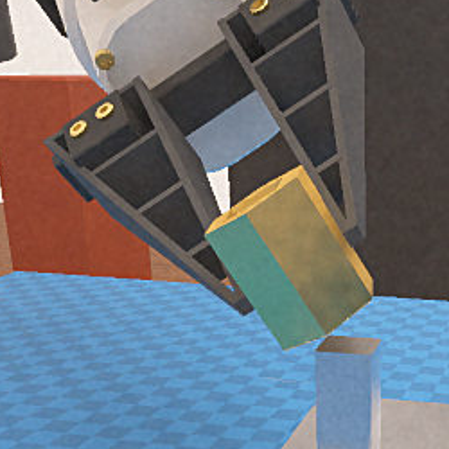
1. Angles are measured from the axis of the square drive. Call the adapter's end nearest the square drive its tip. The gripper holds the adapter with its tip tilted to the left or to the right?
The tip is tilted to the right.
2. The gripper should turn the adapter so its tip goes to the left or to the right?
So the tip goes to the left.
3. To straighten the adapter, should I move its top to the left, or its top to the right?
Top to the right
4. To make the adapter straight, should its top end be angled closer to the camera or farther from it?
It should be angled farther from the camera.
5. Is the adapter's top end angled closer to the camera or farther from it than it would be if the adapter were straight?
It's angled closer to the camera.
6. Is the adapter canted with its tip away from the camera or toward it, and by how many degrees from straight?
Tip away from the camera, 2.3°
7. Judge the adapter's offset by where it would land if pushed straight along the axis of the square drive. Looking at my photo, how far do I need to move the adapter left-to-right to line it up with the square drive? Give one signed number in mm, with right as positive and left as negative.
+4.2 mm
